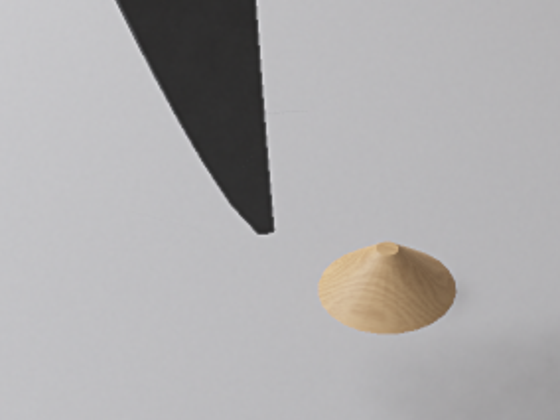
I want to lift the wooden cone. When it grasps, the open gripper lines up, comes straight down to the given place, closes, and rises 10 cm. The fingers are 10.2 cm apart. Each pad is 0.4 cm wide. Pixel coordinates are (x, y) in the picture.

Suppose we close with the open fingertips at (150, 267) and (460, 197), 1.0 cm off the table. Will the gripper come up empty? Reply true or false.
true
